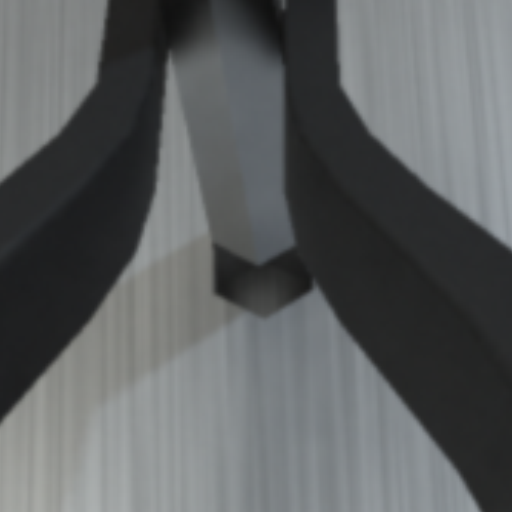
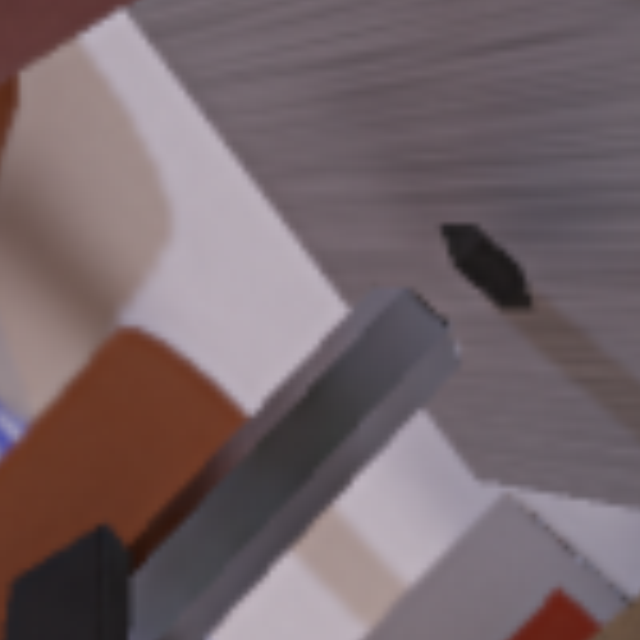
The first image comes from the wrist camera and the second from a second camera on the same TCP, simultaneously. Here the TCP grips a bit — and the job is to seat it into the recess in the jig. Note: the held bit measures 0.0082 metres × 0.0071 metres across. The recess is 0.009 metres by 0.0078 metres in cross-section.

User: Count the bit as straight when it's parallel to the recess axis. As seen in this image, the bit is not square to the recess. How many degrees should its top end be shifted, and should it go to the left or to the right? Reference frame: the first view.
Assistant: 3 degrees, to the right

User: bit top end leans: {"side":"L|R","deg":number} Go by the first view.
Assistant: {"side":"L","deg":3}

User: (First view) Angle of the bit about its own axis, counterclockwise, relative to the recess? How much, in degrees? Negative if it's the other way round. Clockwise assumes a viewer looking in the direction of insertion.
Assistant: -2

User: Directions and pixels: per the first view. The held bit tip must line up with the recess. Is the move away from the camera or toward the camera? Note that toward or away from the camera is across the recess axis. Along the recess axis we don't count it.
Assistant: toward

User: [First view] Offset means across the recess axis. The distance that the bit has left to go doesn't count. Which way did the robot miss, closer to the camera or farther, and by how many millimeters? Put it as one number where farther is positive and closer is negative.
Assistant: +1.5 mm
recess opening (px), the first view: (262, 265)
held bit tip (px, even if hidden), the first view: (259, 217)
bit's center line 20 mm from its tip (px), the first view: (238, 97)
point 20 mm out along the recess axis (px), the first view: (255, 152)
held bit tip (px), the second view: (422, 320)
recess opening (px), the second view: (486, 266)
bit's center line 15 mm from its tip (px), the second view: (278, 474)
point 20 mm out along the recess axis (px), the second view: (286, 462)
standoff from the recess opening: 5.5 mm
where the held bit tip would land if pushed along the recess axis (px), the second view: (475, 267)
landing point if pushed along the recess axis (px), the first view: (261, 246)
